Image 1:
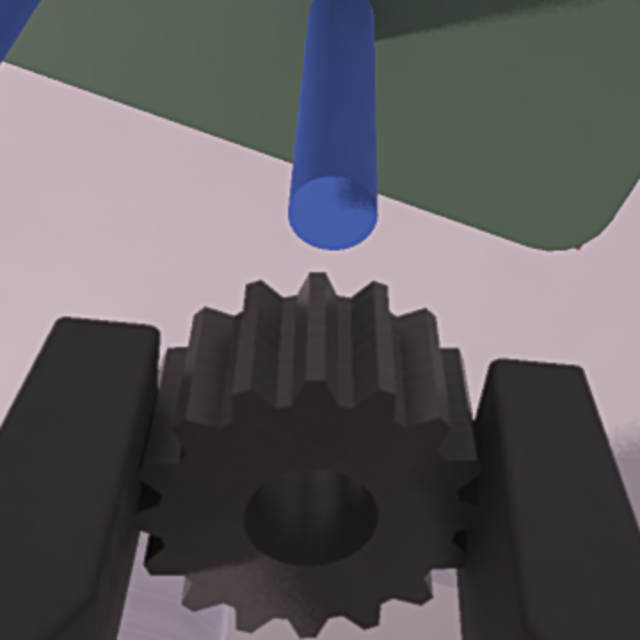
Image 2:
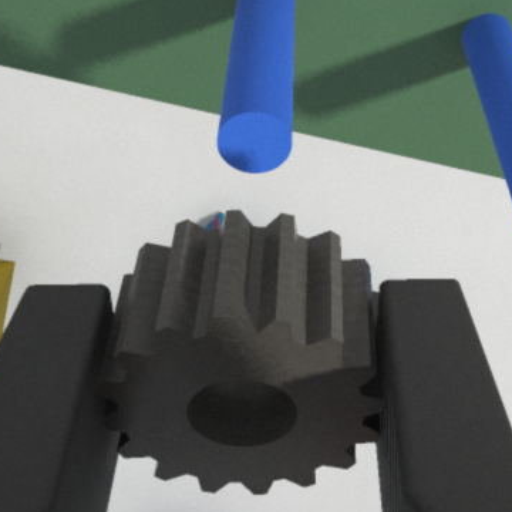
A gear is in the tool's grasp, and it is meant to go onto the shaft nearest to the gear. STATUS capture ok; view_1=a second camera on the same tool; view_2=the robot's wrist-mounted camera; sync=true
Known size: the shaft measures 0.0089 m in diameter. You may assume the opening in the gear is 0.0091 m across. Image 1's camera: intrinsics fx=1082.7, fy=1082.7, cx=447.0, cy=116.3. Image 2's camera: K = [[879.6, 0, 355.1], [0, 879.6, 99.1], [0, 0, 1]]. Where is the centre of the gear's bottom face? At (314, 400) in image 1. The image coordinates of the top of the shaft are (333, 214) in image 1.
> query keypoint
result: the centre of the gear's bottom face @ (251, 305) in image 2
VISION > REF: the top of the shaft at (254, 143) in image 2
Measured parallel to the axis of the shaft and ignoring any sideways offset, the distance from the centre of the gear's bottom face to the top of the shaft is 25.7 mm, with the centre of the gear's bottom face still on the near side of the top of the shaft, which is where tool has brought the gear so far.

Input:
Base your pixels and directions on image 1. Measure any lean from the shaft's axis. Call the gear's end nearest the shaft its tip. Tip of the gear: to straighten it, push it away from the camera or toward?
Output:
Toward

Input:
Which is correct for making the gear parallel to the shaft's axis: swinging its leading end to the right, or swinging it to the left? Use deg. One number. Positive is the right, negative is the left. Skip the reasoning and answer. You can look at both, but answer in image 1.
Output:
1

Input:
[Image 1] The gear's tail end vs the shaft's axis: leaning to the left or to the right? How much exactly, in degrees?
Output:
Right, 1 degree

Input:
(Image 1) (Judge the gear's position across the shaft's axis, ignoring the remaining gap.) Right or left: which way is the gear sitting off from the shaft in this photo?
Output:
left

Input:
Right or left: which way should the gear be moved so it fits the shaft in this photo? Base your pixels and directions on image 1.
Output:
right

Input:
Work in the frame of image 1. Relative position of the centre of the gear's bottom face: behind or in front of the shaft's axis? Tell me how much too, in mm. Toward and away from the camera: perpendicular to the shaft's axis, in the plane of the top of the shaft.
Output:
In front, 0.5 mm

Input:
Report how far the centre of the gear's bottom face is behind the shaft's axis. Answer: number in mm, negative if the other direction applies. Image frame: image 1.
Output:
-0.5
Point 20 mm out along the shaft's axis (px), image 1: (327, 354)
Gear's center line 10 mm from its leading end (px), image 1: (311, 499)
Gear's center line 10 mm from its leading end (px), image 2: (243, 396)
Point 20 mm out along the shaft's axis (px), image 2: (244, 260)
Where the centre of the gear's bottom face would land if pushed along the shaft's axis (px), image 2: (262, 146)
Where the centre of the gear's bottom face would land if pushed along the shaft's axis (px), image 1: (324, 210)

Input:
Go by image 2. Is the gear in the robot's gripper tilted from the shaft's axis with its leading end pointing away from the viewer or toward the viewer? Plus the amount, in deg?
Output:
Toward, 3 degrees

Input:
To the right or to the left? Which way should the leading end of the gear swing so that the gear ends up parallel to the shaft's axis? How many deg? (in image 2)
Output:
Left, 1 degree
